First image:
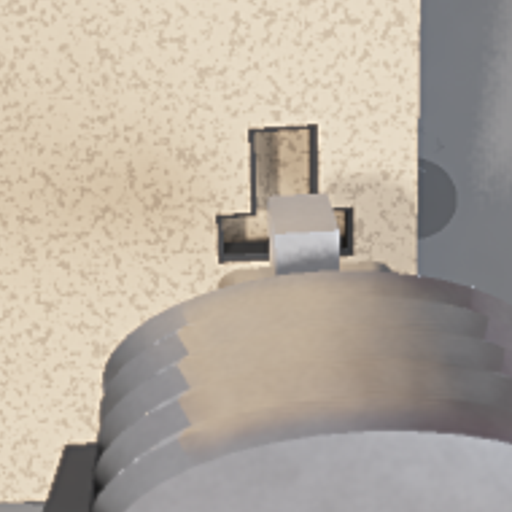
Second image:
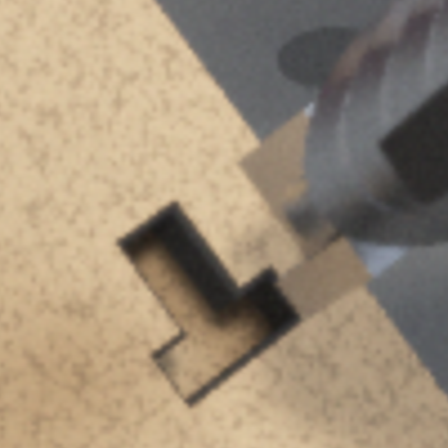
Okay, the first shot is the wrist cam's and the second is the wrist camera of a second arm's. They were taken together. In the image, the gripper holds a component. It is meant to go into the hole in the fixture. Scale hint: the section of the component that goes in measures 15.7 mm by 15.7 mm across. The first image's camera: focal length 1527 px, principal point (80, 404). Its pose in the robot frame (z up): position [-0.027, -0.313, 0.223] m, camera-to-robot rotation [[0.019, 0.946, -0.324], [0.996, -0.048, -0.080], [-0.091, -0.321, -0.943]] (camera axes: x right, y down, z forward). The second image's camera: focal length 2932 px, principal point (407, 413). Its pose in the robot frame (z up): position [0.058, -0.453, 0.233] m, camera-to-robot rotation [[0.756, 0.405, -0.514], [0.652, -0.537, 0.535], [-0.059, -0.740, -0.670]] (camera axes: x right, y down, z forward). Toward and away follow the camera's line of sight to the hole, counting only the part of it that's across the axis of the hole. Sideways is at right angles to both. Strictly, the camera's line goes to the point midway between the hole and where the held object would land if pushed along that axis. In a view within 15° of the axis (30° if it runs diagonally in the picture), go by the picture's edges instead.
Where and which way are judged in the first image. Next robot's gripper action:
It's lined up and straight, so slide it straight in.
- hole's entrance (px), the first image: (284, 194)
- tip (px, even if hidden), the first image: (298, 258)
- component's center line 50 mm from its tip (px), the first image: (342, 452)
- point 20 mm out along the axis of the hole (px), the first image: (296, 243)
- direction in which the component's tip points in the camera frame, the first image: [0.05, -0.41, 0.91]
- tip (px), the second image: (308, 213)
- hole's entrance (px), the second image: (198, 291)
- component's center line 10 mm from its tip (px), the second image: (357, 178)
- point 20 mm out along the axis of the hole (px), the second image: (284, 229)
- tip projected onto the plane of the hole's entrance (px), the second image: (197, 293)
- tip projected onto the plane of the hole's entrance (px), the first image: (283, 195)
